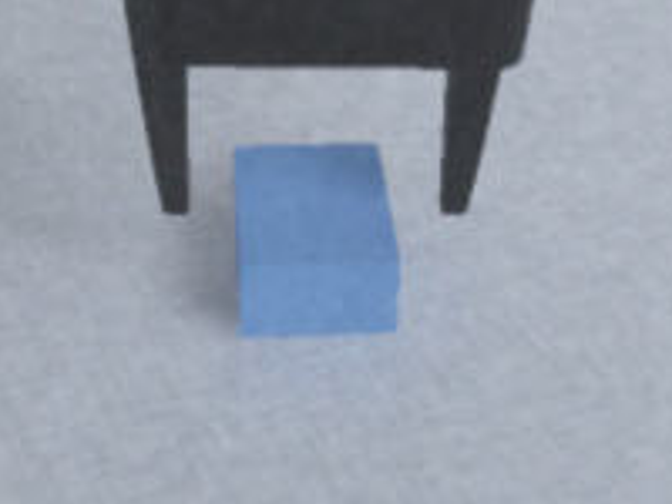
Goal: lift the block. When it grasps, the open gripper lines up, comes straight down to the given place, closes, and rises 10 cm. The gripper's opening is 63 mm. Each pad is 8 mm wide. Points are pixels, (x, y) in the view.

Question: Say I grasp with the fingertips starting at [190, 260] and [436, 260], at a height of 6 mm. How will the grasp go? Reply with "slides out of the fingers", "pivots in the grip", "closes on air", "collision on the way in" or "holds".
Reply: holds
